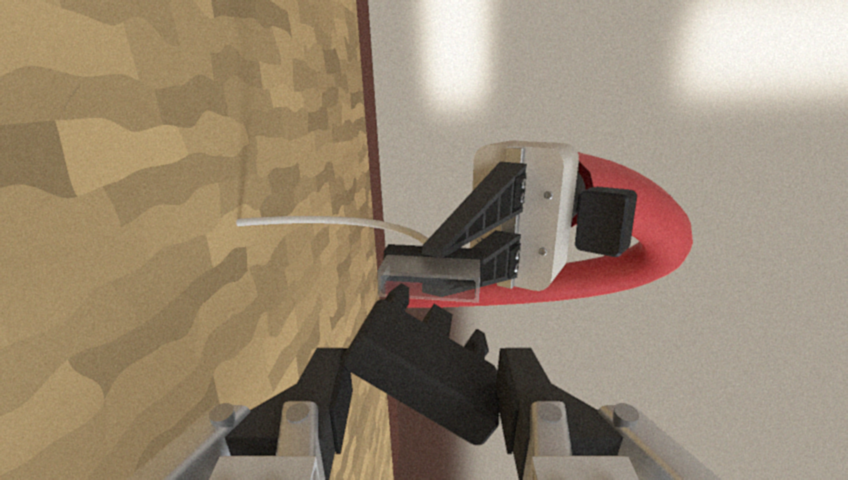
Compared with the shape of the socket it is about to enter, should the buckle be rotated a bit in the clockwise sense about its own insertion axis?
No

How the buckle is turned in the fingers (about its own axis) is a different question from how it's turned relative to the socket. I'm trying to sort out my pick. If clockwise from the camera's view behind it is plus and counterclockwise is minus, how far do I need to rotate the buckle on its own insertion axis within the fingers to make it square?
-30.4°

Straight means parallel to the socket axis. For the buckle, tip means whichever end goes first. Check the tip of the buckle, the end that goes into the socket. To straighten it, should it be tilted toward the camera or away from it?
Toward the camera

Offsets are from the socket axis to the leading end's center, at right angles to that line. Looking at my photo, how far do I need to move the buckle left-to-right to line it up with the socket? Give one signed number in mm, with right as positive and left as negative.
-5.8 mm

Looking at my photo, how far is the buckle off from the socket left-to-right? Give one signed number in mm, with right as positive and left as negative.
+5.8 mm
